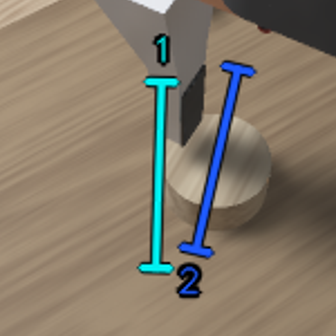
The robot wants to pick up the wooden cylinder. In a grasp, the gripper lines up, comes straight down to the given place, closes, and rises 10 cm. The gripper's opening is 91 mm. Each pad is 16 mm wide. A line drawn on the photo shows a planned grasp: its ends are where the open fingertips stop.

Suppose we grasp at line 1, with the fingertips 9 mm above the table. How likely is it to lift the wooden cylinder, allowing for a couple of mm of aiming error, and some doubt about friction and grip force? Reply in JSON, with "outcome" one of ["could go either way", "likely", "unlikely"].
{"outcome": "unlikely"}
